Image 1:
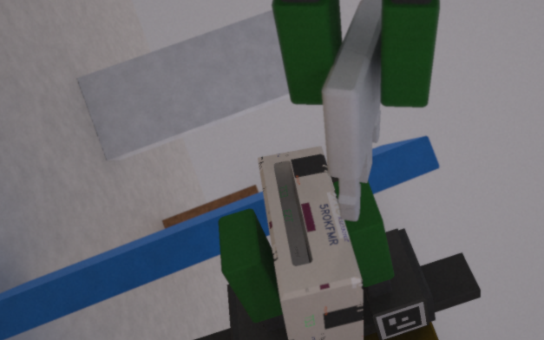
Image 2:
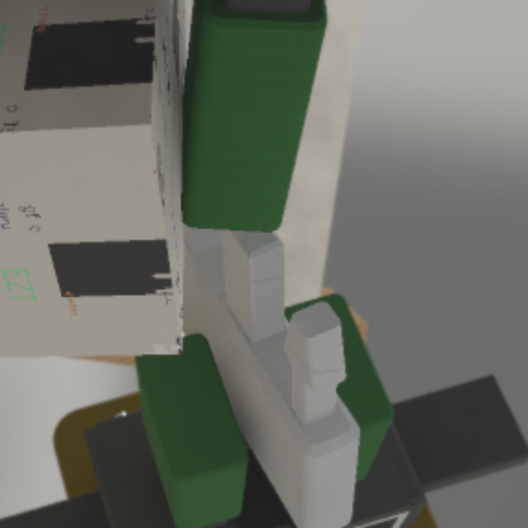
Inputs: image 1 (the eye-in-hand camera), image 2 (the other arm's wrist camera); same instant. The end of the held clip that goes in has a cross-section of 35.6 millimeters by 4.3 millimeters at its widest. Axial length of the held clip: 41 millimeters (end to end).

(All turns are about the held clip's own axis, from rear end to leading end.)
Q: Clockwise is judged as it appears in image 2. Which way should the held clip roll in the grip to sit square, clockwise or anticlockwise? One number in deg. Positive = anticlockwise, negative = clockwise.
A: -8
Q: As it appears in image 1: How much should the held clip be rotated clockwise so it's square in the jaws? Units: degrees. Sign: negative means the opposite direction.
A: -8
